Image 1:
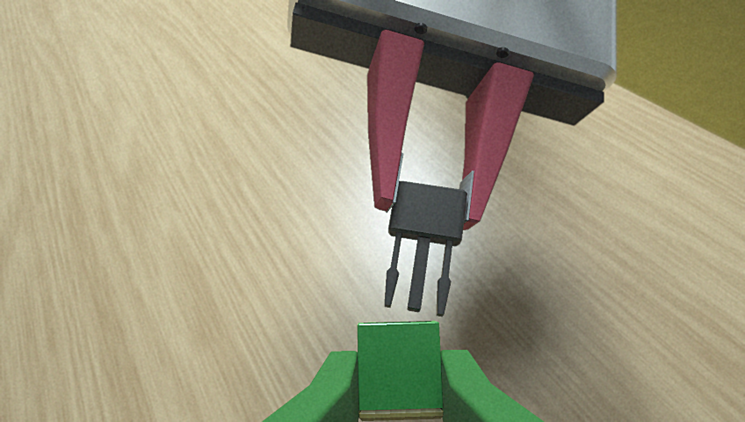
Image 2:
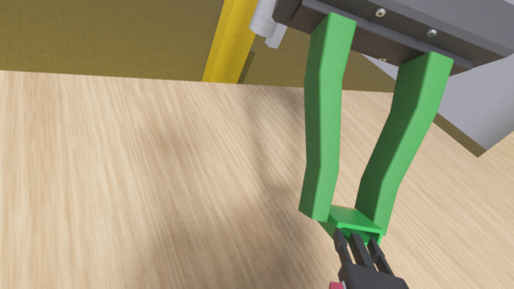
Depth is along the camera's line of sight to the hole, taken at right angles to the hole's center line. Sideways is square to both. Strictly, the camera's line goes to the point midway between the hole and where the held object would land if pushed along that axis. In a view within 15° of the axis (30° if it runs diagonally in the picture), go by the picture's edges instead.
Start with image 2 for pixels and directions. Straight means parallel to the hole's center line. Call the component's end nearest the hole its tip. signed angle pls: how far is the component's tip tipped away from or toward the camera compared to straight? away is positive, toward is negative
+4.6°
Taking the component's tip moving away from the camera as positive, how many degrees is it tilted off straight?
4.6°
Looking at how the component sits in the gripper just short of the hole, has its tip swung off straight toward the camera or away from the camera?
Its tip has swung 4.6° away from the camera.
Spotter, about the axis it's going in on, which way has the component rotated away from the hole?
Clockwise
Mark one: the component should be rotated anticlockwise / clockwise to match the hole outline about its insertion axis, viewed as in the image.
anticlockwise
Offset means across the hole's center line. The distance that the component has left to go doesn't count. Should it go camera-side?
No.
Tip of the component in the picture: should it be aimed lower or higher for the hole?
lower
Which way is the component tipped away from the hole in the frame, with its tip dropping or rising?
rising
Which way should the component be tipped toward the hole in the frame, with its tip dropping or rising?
dropping
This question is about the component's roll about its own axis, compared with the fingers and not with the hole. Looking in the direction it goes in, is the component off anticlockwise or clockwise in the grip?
clockwise
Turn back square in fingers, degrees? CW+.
-13.3°
